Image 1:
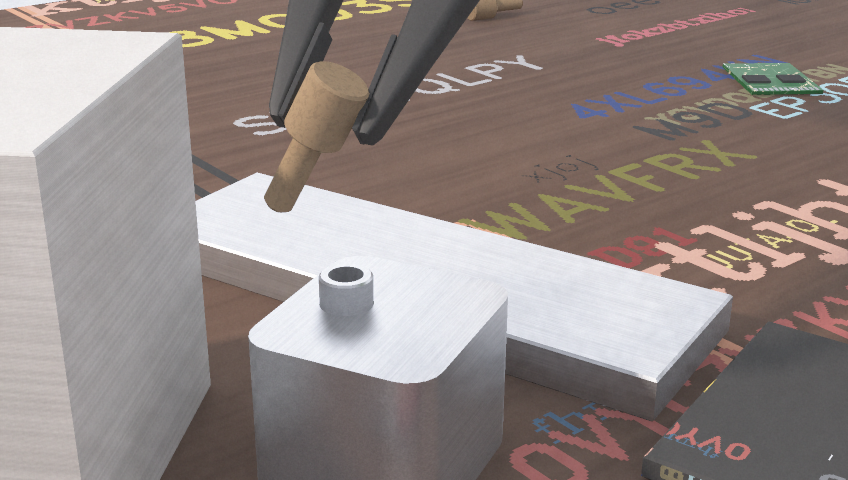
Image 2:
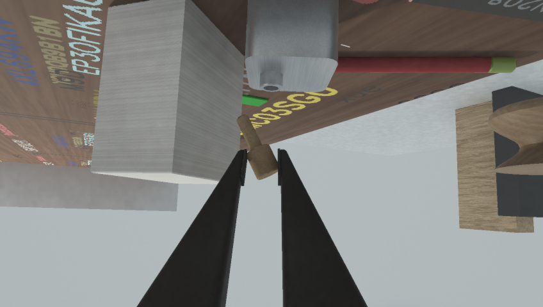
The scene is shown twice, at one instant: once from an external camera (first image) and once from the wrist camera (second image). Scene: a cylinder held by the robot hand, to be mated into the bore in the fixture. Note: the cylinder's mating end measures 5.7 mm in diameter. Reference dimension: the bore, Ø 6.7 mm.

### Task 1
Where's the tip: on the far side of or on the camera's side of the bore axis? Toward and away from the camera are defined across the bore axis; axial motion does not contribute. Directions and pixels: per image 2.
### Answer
Far side
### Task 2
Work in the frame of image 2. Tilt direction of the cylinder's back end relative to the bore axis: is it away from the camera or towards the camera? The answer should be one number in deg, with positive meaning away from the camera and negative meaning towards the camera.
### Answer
-5
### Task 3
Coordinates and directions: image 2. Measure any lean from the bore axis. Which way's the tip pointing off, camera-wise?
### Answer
Away from the camera.
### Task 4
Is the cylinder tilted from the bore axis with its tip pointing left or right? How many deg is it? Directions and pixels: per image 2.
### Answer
27° left
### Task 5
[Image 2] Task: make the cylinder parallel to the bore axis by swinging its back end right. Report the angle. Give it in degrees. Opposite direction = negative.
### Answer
-27
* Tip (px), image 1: (276, 205)
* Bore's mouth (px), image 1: (345, 274)
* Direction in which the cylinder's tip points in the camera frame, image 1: [-0.45, 0.74, 0.50]
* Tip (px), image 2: (241, 116)
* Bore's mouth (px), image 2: (271, 88)
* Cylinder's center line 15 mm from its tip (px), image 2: (255, 146)
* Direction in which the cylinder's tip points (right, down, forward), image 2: [-0.43, -0.88, 0.18]
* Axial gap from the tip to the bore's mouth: 12.7 mm
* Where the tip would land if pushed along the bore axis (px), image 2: (242, 89)
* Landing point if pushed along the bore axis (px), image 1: (279, 267)
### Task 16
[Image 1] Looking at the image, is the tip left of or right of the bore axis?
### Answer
Left
